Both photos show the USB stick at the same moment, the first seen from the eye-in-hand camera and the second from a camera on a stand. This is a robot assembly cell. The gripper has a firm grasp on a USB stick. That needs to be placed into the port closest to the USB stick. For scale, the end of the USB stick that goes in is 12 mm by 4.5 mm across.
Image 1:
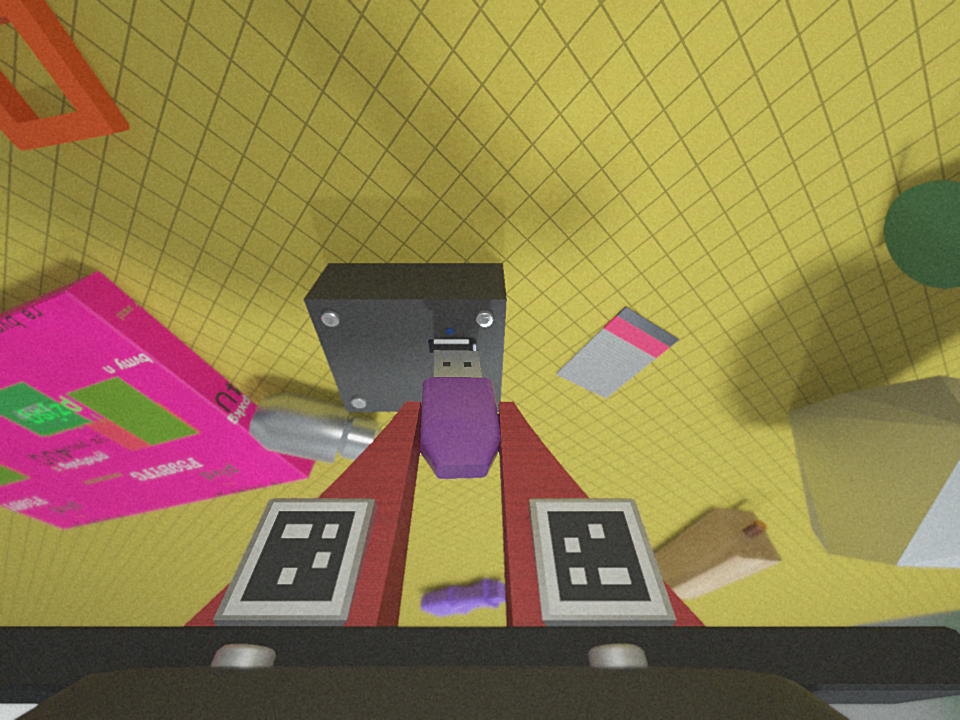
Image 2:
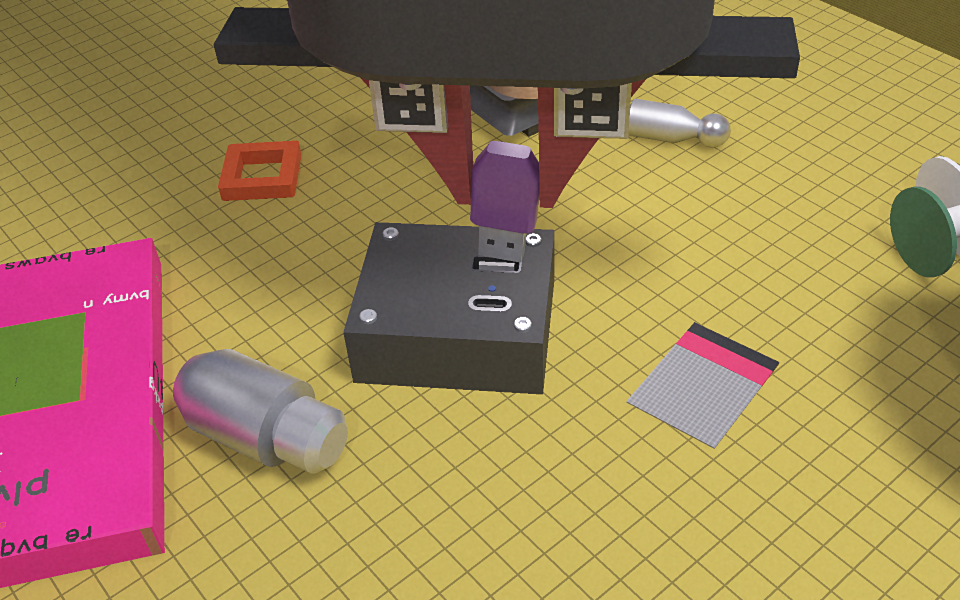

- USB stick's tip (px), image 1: x=455, y=356
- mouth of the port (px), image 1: x=451, y=346
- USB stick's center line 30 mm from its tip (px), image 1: x=461, y=451
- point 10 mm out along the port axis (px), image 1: x=448, y=370
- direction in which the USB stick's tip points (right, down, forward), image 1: [-0.09, -0.67, 0.74]
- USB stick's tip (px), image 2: x=501, y=253
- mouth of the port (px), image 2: x=496, y=264
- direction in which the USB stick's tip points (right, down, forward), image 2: [-0.04, 0.71, 0.71]
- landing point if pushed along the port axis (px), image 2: x=501, y=264
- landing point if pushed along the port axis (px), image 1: x=456, y=346

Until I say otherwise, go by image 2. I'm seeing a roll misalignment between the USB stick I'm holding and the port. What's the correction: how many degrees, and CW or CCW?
6° CCW

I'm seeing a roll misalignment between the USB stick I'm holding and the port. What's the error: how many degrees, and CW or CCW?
6° CW

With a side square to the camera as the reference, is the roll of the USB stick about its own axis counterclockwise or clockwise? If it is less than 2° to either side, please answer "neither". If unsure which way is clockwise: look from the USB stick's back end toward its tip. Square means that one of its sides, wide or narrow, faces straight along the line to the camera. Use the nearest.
clockwise

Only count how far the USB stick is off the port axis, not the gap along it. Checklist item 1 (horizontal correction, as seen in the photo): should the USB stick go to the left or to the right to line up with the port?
Left

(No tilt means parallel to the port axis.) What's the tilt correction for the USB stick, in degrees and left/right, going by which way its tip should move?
5° right
